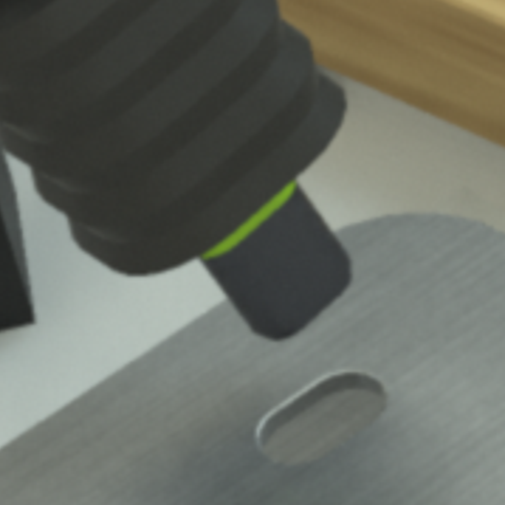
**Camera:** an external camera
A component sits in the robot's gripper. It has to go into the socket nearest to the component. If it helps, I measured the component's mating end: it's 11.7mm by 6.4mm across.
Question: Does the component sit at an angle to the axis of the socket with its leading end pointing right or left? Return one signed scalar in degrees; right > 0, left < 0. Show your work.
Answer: Leading end at [308, 303]
30 mm back along its center line: [139, 69]
If it were straight, that would be at [248, 61]
The difference has a component of 109.4 px left
At about 11.34 px/mm, that's 109.4 / 11.34 = 9.6 mm
Its upper end leans asin(9.6 / 30) = 19° that way, so its leading end points right
Answer: 19
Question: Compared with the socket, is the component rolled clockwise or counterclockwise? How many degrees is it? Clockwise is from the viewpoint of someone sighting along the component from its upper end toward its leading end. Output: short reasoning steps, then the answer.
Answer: Across its leading end, its midline runs from [268, 338] to [347, 268]
Matched to the socket, that would run from [270, 339] to [345, 268]
So it's rolled about 3° clockwise
Answer: clockwise, 3°
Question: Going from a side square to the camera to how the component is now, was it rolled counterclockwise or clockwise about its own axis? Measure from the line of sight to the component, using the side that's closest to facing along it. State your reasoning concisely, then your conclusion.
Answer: Across its leading end, its midline runs from [268, 338] to [347, 268]
Square to the camera, that would run from [264, 334] to [351, 272]
So it's rolled about 12° counterclockwise
Answer: counterclockwise
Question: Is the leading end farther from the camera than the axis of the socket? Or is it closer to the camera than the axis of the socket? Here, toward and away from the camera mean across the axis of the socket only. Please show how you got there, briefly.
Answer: Leading end at [308, 303], socket at [322, 416]
Gap along the axis ≈ 8.2 mm
Pushed straight in, it lands at [323, 364]
Its miss has a component of 49.8 px farther from the camera
Scale that way ≈ 7.3 px/mm
Offset = 49.8 / 7.3 = 6.8 mm
Answer: farther
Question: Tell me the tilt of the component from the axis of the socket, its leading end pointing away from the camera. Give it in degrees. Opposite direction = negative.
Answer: -10
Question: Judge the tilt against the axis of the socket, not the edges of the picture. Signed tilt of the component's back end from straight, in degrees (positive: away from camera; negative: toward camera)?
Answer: +10°
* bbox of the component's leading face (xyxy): [264, 267, 352, 340]
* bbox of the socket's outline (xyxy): [258, 371, 385, 462]
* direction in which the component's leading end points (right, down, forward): [0.43, 0.70, 0.58]
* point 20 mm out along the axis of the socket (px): [284, 262]
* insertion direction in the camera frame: [0.08, 0.71, 0.70]
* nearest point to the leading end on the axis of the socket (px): [307, 355]
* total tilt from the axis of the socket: 21°
